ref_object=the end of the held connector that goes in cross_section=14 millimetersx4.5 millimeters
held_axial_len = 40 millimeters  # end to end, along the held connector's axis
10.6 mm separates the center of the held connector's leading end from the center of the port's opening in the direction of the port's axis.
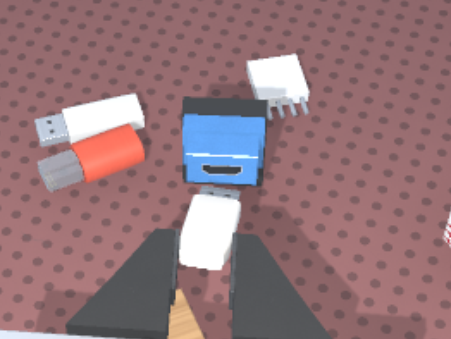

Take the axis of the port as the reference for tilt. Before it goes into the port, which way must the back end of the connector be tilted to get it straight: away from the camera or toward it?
The back end must be tilted 18.7° away from the camera.
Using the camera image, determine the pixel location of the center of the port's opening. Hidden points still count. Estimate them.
(221, 170)
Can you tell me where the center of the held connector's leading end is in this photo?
(220, 192)
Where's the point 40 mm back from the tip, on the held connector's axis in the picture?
(201, 258)
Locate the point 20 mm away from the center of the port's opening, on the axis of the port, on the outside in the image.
(219, 213)
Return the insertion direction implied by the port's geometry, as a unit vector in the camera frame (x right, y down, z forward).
[0.09, -0.80, 0.60]
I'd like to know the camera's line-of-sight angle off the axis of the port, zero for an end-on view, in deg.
51.6°
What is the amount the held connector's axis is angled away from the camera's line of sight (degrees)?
34.7°
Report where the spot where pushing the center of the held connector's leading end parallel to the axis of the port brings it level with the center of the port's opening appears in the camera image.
(221, 170)
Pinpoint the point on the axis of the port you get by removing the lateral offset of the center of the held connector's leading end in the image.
(220, 192)
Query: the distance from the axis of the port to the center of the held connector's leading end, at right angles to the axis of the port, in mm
0 mm
